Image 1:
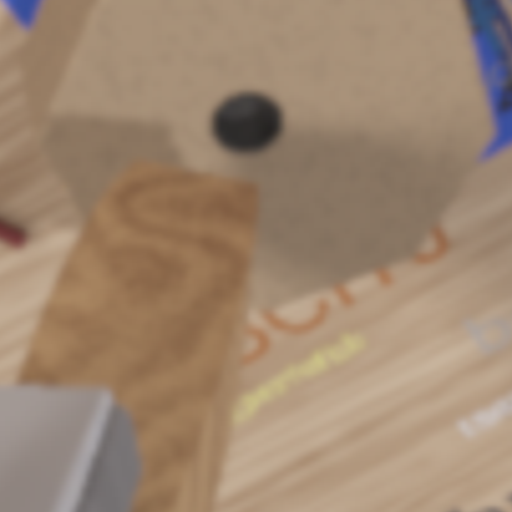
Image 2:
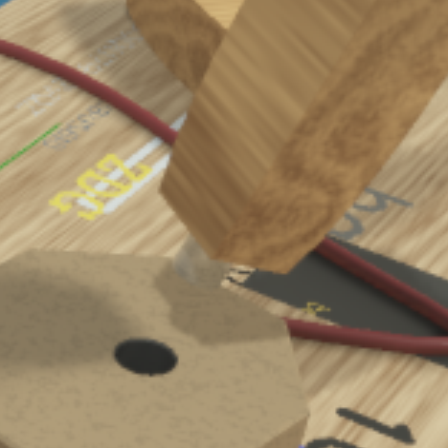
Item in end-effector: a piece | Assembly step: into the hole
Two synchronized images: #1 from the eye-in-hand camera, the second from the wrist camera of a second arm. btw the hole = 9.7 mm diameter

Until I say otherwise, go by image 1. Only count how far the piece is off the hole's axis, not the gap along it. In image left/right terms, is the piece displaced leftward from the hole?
Yes

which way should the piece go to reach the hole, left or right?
right

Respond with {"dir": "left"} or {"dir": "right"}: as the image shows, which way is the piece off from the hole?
{"dir": "left"}

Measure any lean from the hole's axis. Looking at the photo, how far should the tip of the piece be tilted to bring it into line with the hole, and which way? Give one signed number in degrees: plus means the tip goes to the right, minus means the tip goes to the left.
-18°

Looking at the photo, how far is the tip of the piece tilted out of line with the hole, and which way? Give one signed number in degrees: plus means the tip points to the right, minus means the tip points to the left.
18°

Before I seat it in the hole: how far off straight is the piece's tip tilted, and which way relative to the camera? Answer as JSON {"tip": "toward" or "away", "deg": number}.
{"tip": "away", "deg": 9}
